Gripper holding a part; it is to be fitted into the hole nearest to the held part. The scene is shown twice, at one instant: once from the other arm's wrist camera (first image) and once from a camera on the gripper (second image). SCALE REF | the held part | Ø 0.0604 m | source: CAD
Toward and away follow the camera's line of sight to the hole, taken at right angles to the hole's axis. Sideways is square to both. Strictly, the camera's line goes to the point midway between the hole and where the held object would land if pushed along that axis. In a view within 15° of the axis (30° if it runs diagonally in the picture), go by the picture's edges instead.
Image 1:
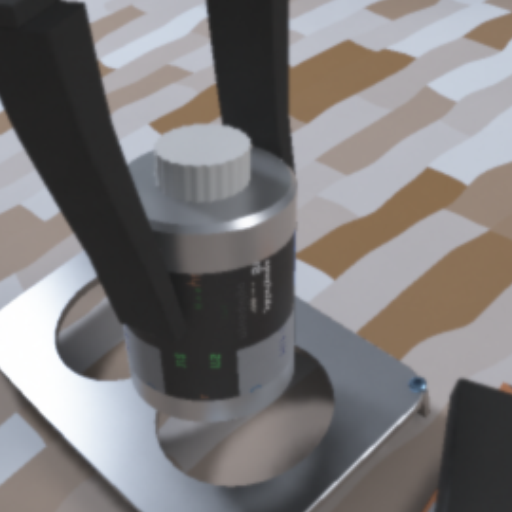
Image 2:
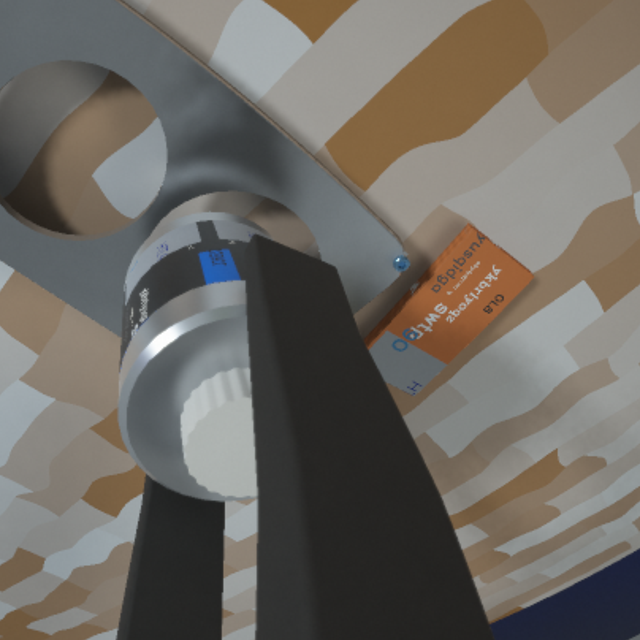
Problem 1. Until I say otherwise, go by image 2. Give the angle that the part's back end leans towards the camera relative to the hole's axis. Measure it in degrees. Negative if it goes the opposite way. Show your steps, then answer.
If it were straight, the part would be seen about 34° from end-on
It's seen about 25° from end-on
Its back end leans 34 - 25 = 9° towards the camera, so its leading end points away from the camera
So: 9

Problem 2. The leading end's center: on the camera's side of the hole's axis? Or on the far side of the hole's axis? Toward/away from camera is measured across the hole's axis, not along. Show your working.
Image 2: leading end at (209,291), hole at (232,273)
Image 1: leading end at (212,368), hole at (243,407)
Let g be the gap along the axis, d the offset away from image 2's camera, and s the offset to the right in image 2
s ≈ -8.3 mm
In image 2 it looks 6.5 mm out along the axis: 0.53 g + 0.85 d + 0.03 s = 6.5
In image 1 it looks 16.7 mm out along the axis: 0.65 g - 0.7 d - 0.3 s = 16.7
Solving: g = 18.2 mm, d = -3.4 mm
So: Camera's side

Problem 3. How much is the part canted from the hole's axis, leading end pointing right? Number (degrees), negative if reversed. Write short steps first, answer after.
Leading end at (209,291)
50 mm back along its center line: (227,363)
If it were straight, that would be at (202,387)
The difference has a component of 24.0 px right
At about 3.49 px/mm, that's 24.0 / 3.49 = 6.9 mm
Its back end leans asin(6.9 / 50) = 8° that way, so its leading end points left
So: -8

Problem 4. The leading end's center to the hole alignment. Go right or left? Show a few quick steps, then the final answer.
Leading end at (209,291), hole at (232,273)
Gap along the axis ≈ 18.2 mm
Pushed straight in, it lands at (210,264)
Its miss has a component of 21.6 px left
Scale that way ≈ 2.6 px/mm
Offset = 21.6 / 2.6 = 8.3 mm
So: Right
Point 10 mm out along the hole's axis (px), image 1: (237,390)
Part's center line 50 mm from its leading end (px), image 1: (205,250)
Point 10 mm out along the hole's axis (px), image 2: (231,287)
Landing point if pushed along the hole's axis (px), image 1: (223,400)

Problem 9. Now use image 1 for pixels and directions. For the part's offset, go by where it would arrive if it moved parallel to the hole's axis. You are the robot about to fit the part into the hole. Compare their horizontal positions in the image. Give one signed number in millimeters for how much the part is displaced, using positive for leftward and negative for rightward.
+6.1 mm

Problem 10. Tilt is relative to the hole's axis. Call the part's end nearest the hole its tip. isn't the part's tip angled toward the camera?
yes

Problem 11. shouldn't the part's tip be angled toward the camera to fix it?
no
